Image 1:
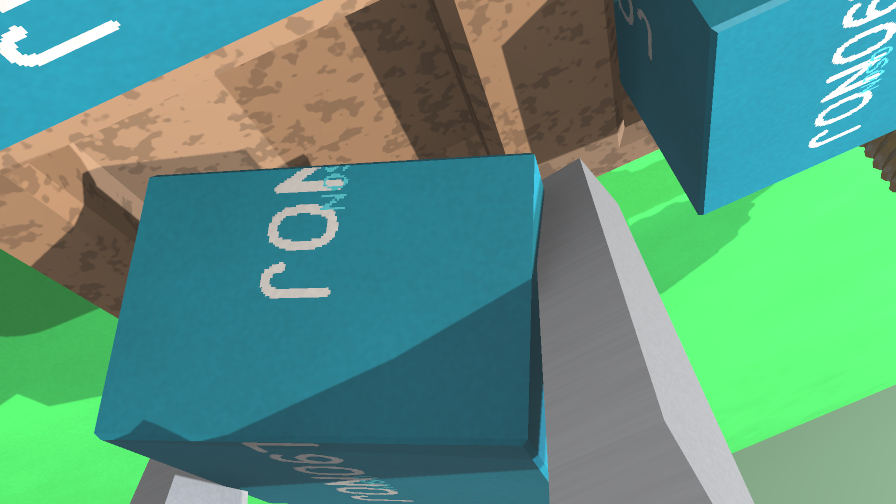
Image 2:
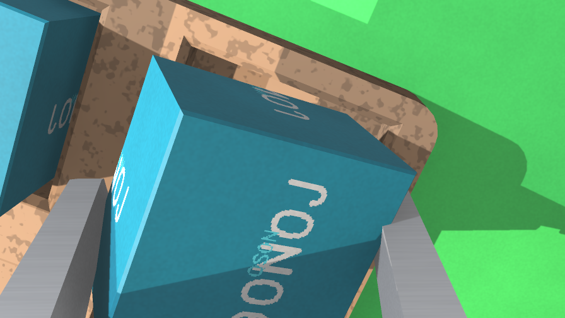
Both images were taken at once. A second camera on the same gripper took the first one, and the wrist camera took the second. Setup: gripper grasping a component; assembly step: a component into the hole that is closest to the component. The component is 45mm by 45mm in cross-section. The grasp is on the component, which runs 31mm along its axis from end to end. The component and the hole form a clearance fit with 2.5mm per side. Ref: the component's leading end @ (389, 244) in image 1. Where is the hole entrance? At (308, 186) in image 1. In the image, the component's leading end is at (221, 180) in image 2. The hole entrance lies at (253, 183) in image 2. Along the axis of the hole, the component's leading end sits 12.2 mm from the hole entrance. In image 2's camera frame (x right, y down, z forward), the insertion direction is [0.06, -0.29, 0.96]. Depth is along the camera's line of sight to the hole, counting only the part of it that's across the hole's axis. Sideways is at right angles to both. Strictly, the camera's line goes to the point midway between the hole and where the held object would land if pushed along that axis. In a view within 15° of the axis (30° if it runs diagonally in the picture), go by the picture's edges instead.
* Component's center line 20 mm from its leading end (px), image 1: (375, 391)
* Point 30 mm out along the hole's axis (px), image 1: (377, 380)
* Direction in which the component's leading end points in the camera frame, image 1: [0.06, -0.92, 0.40]
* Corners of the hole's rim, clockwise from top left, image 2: (189, 46), (391, 128), (309, 303), (126, 233)
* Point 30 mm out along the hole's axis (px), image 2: (236, 234)
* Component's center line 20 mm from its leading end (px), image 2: (245, 227)
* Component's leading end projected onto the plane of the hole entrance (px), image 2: (229, 163)
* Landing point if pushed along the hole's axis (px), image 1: (361, 172)
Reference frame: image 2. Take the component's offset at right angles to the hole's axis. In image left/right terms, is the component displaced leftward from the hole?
Yes
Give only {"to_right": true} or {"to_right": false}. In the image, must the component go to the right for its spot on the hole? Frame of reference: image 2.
{"to_right": true}
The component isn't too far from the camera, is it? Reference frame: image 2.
No, it isn't.
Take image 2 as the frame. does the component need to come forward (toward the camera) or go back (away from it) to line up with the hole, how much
back, 2.4 mm
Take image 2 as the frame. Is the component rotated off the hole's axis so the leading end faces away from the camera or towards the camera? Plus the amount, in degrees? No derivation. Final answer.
0 degrees
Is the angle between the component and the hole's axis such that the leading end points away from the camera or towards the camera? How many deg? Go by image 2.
0 degrees
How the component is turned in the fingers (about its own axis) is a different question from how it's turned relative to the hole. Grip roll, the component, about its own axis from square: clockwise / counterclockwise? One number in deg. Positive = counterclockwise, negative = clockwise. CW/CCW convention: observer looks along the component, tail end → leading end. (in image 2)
-23
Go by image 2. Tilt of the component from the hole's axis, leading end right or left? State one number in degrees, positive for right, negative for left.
-24
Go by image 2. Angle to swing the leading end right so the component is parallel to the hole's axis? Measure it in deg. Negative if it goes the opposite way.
+24
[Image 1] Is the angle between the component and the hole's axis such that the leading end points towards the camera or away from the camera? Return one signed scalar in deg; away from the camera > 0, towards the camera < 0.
-3
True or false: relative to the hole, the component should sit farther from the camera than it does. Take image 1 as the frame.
False
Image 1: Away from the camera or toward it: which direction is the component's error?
Away from the camera.
